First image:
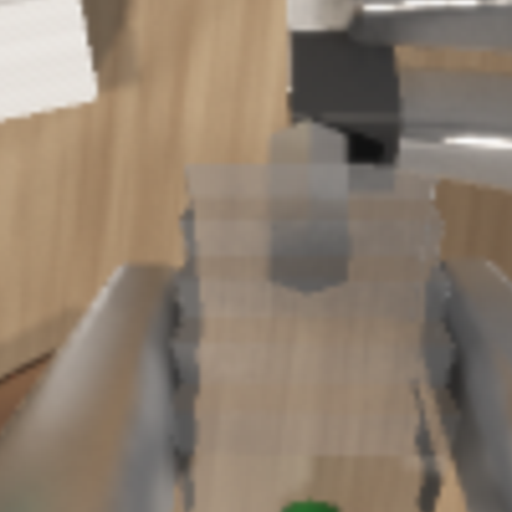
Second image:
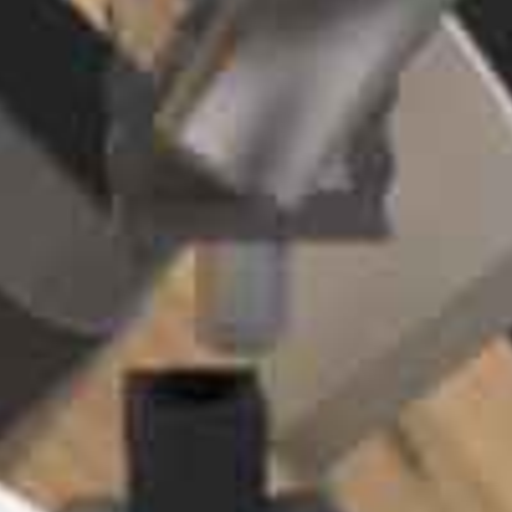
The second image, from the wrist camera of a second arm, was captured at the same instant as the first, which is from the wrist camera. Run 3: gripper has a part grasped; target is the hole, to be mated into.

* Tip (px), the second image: [241, 342]
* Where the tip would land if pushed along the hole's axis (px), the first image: [306, 128]
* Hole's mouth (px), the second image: [193, 387]
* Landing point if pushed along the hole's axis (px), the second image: [241, 369]
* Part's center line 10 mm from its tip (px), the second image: [242, 239]

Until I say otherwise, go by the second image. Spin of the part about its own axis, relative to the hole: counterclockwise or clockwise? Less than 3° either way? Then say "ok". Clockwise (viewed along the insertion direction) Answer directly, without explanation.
ok
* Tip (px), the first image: [307, 147]
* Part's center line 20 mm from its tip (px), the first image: [309, 306]

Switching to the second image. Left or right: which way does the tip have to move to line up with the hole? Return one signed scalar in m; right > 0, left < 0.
-0.0045

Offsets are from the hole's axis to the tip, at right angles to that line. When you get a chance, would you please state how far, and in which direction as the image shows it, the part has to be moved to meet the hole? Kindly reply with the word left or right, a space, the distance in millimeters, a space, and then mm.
left 4.5 mm
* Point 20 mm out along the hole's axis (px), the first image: [355, 310]

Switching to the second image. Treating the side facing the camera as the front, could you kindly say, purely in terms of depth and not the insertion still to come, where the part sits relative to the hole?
Behind it
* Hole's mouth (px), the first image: [345, 157]
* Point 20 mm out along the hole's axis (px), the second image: [191, 173]
